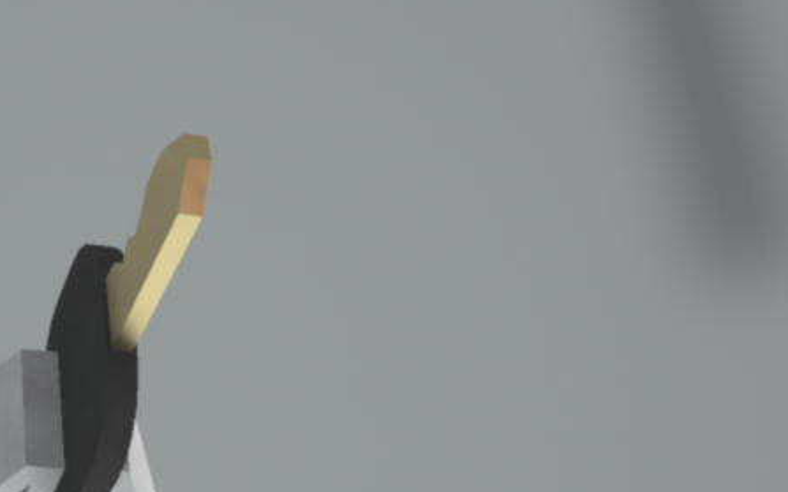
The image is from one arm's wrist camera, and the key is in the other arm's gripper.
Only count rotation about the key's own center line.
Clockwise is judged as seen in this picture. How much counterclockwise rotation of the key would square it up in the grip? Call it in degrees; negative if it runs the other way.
0
